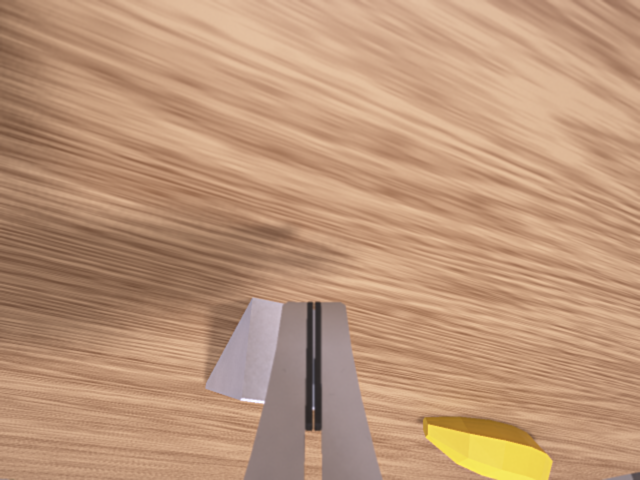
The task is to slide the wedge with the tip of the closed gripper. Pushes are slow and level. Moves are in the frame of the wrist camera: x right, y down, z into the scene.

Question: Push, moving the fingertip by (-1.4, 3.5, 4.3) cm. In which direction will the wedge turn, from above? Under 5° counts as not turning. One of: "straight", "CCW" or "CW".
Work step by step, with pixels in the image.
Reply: The push goes from (314, 305) to (275, 385).
In the image, it goes mostly down.
The center of mass is at (267, 369). Projected to the push's height, it's at (264, 410).
The push's line passes through the center of mass.
Pushing down, through the center of mass, slides it with almost no turn.
Answer: straight
